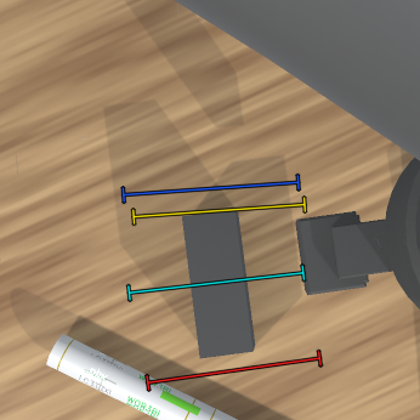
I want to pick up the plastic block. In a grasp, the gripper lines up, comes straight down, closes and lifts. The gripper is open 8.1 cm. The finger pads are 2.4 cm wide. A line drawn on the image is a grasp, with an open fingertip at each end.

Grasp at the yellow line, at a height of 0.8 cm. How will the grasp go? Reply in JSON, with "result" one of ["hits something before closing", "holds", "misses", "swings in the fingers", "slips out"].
{"result": "holds"}
